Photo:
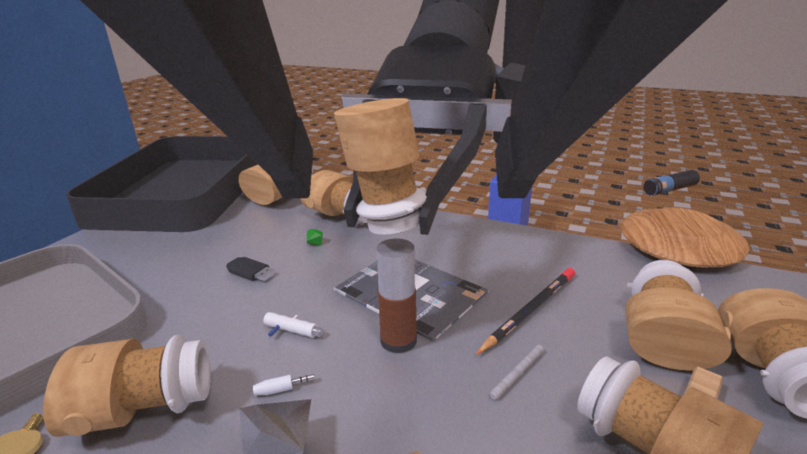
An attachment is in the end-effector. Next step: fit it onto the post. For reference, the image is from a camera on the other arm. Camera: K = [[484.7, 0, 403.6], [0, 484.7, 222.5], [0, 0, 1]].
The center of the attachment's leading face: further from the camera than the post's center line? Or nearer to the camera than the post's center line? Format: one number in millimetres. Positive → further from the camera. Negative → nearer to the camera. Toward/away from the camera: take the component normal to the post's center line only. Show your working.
Lower end at [396, 223], post at [395, 247]
Gap along the axis ≈ 15.0 mm
Pushed straight on, it lands at [396, 245]
Its miss has a component of 2.6 px further from the camera
Scale that way ≈ 0.83 px/mm
Offset = 2.6 / 0.83 = 3.1 mm
Answer: 3.1

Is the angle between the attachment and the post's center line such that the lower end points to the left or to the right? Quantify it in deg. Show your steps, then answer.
Lower end at [396, 223]
50 mm back along its center line: [378, 141]
If it were straight, that would be at [393, 142]
The difference has a component of 15.7 px to the left
At about 1.8 px/mm, that's 15.7 / 1.8 = 8.7 mm
Its upper end leans asin(8.7 / 50) = 10° that way, so its lower end points to the right
Answer: 10 degrees right

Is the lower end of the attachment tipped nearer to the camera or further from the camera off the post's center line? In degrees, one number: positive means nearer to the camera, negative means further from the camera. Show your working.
If it were straight, the attachment would be seen about 63° from end-on
It's seen about 70° from end-on
Its upper end leans 70 - 63 = 7° further from the camera, so its lower end points nearer to the camera
Answer: 7
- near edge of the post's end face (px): [395, 257]
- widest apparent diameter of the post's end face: 38 px
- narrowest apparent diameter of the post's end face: 19 px
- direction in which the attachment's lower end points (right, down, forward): [0.20, 0.92, 0.35]
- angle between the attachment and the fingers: 69 degrees
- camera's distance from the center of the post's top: 29.4 cm
